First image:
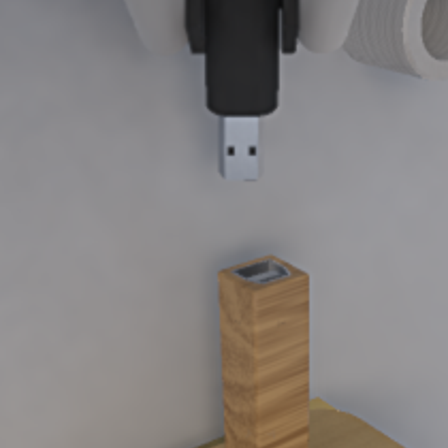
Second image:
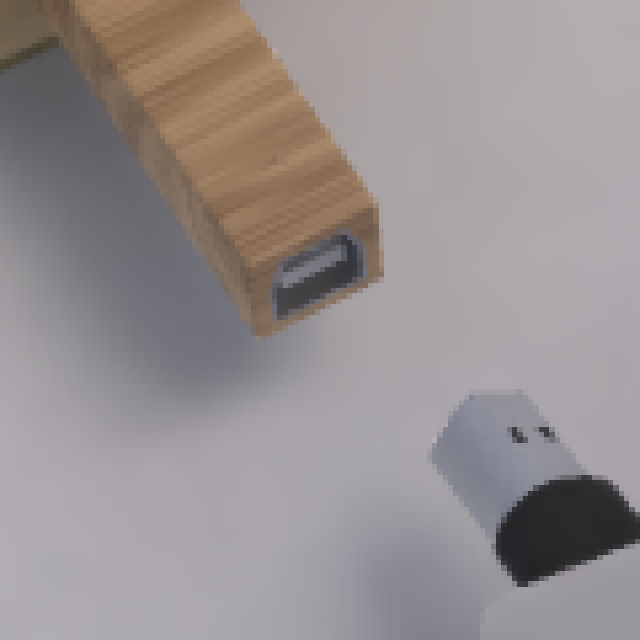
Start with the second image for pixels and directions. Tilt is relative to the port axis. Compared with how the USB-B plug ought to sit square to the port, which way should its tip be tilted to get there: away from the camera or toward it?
Toward it
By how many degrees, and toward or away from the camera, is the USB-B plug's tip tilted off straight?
5 degrees, away from the camera.
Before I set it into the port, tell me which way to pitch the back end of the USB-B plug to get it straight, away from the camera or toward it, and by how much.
Away from the camera by 5°
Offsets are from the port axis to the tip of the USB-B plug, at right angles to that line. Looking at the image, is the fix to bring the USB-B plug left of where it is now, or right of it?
The fix is to bring it left.
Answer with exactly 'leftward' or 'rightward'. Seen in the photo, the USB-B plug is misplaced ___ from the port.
rightward
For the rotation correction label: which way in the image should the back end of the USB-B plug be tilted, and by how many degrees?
Left, 3°
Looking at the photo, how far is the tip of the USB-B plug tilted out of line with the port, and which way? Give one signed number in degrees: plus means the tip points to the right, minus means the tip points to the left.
-3°
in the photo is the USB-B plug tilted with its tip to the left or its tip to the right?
left
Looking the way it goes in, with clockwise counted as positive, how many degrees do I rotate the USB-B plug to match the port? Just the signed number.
-36
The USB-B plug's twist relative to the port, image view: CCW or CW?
CW
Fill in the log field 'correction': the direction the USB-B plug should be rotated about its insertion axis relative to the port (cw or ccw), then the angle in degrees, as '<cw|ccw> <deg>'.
ccw 36
